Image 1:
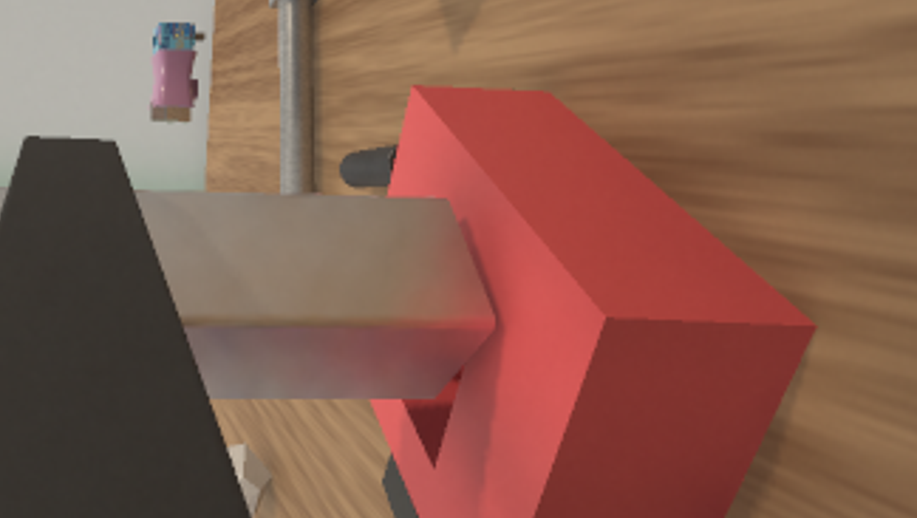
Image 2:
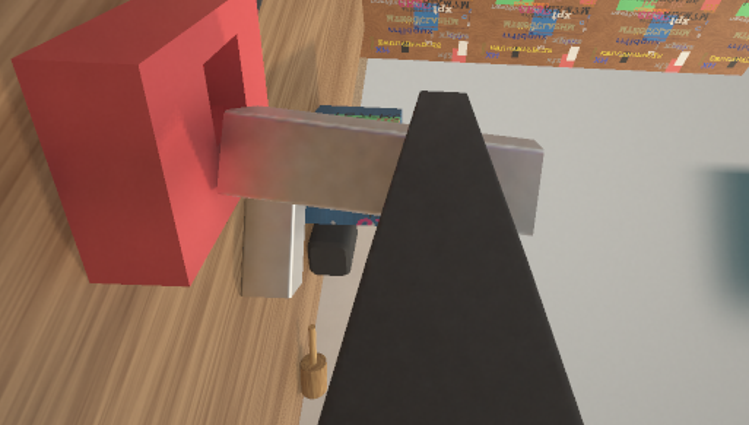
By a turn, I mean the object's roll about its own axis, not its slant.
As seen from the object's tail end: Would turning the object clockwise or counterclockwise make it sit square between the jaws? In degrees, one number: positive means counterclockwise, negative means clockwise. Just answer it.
23
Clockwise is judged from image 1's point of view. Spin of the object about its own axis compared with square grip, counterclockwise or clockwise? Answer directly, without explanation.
Clockwise
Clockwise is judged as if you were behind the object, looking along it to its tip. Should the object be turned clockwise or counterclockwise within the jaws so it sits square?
Counterclockwise
